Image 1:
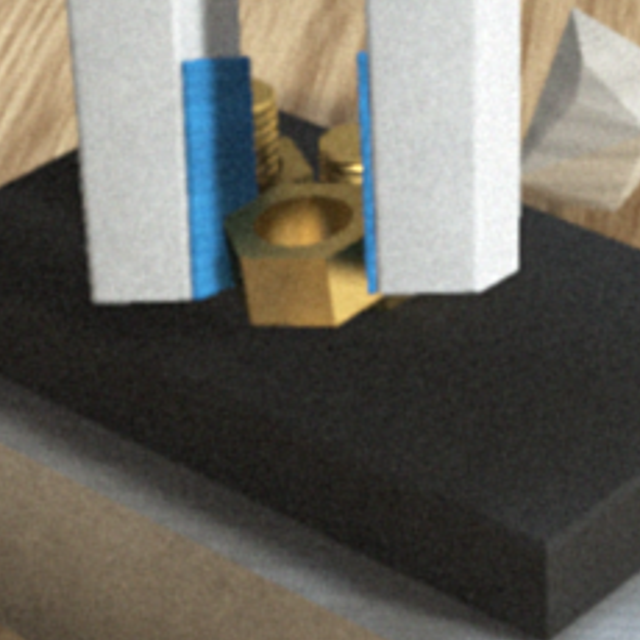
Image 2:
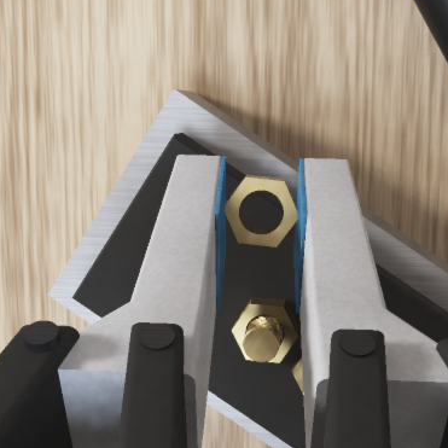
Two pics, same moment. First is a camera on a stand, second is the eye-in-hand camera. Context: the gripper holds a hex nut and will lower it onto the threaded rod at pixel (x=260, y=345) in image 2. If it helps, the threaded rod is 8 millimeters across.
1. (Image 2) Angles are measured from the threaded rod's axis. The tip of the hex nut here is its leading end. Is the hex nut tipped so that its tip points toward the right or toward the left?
Its tip points toward the left.
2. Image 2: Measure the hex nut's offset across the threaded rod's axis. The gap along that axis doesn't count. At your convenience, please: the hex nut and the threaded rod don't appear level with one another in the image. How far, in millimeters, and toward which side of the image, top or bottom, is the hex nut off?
Toward the top, 28.9 mm
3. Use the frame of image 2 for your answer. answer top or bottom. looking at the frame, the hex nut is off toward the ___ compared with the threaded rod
top
